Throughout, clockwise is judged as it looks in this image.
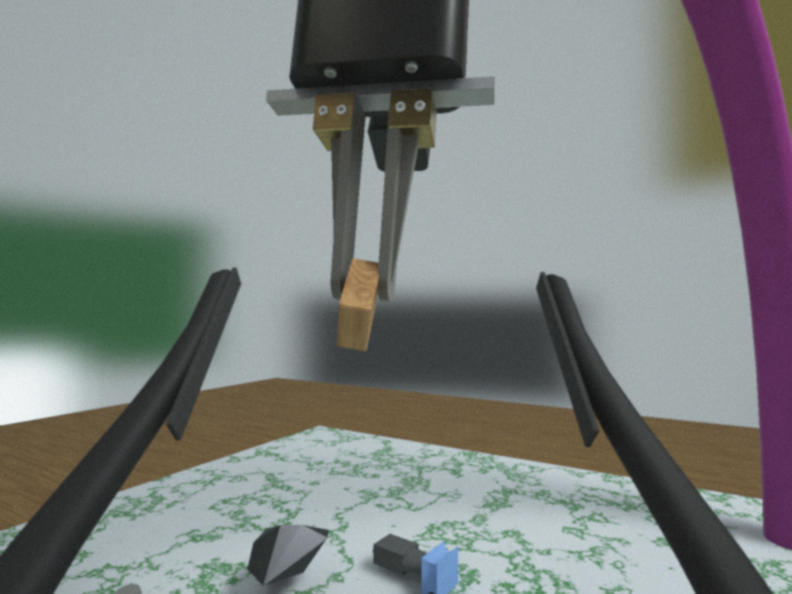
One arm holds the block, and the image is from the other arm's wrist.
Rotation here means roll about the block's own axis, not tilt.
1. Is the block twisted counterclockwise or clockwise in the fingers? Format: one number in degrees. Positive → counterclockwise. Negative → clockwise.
-13
